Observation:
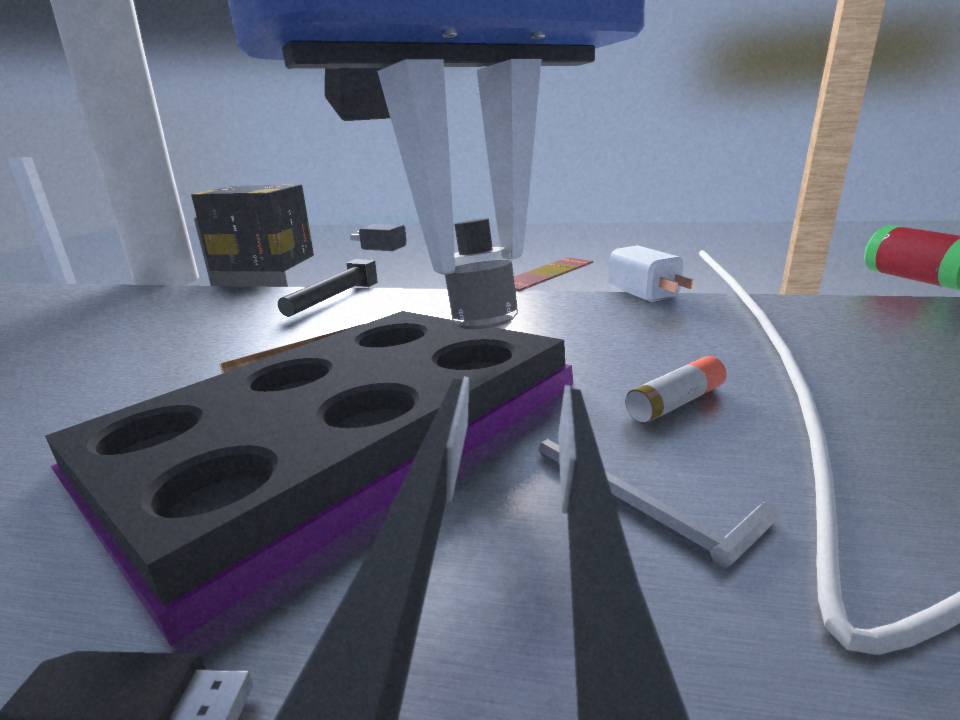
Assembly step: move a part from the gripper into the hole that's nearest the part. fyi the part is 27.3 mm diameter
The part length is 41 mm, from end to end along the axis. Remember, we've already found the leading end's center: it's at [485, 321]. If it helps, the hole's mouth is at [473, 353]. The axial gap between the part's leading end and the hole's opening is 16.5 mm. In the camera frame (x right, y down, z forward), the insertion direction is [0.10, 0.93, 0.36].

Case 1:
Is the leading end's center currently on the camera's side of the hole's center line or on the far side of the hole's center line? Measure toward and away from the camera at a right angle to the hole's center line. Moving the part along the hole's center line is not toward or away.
Camera's side
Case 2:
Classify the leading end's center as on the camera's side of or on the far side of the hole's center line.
Camera's side
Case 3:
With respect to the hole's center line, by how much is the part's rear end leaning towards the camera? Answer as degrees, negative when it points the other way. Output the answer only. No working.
-4
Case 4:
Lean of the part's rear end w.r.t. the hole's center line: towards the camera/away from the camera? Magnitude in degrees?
Away, 4°
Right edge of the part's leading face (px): [513, 317]
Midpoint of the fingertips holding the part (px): [479, 265]
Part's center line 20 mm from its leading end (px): [479, 273]
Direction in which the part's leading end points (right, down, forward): [0.14, 0.94, 0.30]
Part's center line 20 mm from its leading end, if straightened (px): [481, 273]
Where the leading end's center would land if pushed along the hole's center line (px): [489, 358]
